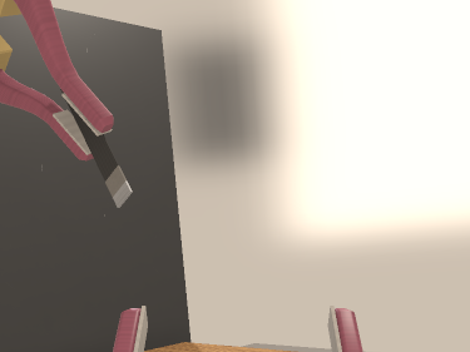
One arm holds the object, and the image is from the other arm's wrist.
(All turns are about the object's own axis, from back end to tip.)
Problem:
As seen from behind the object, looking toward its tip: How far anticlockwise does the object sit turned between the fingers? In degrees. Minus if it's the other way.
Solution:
7.0
